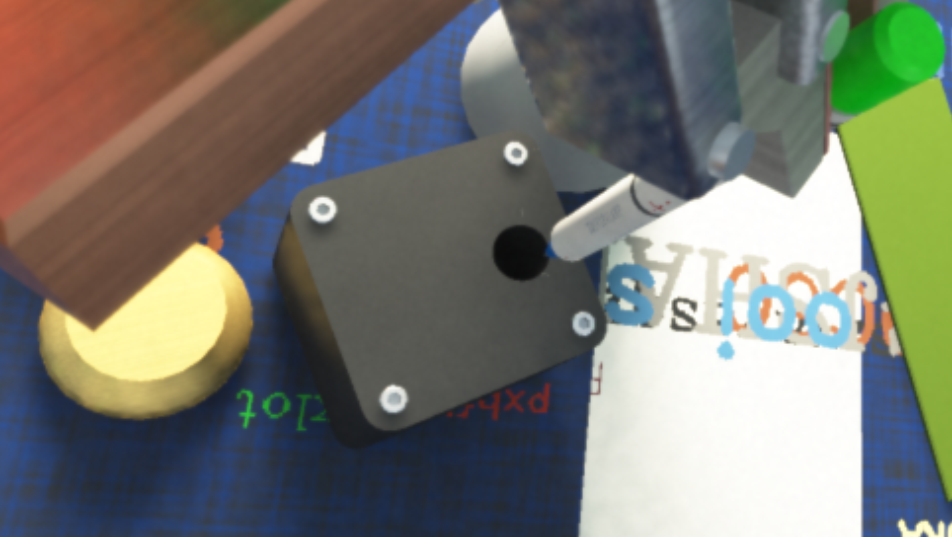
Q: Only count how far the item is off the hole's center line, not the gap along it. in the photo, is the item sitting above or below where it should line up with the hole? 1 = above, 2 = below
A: 2

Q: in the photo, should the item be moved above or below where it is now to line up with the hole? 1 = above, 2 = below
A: 1

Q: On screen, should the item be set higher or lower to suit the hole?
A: higher

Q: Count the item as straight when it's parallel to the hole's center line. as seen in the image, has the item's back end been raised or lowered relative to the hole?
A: it's been lowered.

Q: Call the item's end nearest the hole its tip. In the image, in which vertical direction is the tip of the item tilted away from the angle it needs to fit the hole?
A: Up

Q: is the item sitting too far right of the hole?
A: yes

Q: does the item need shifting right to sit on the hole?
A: no
